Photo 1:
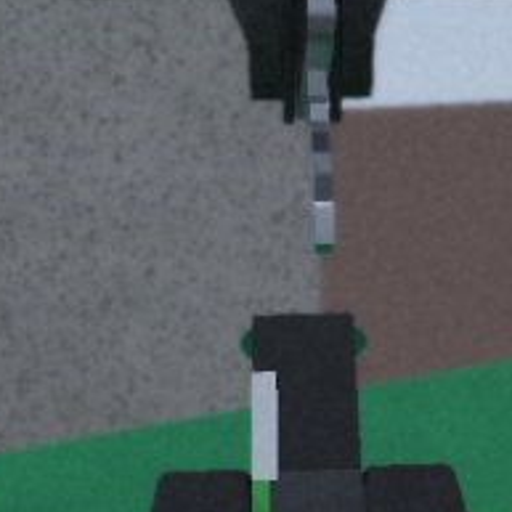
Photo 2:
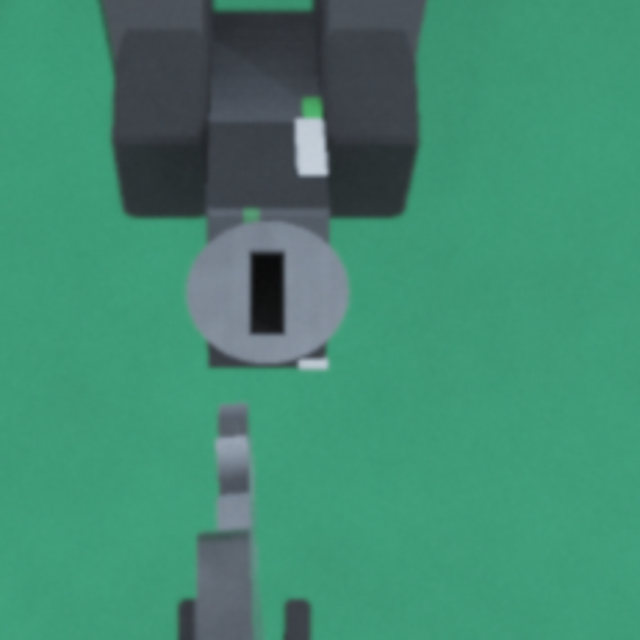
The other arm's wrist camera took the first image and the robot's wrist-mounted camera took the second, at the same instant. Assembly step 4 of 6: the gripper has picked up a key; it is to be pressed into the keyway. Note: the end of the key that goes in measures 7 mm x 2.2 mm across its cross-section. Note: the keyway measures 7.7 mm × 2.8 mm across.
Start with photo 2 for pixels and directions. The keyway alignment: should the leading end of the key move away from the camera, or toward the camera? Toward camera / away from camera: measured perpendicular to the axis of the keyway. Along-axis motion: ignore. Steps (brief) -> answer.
Photo 2: tip at (234, 416), keyway at (267, 292)
Photo 1: tip at (324, 248), keyway at (303, 343)
Let g be the gap along the axis, d the offset away from photo 2's camera, and s the offset to the right in photo 2
s ≈ -2.6 mm
In photo 2 it looks 8.9 mm out along the axis: 0.52 g + 0.86 d + 0.01 s = 8.9
In photo 1 it looks 10.4 mm out along the axis: 0.9 g - 0.43 d = 10.4
Solving: g = 12.8 mm, d = 2.6 mm
Answer: toward
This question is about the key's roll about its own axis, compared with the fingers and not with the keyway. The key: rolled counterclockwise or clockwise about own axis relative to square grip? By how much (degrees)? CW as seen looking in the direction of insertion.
5° counterclockwise
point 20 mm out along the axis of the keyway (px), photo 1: (299, 181)
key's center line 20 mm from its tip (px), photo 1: (315, 106)
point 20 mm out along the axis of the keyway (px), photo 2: (270, 444)
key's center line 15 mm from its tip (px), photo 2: (237, 549)
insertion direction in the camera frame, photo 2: [0.00, -0.32, 0.95]
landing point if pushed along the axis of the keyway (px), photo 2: (235, 322)
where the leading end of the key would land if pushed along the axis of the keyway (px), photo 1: (328, 354)
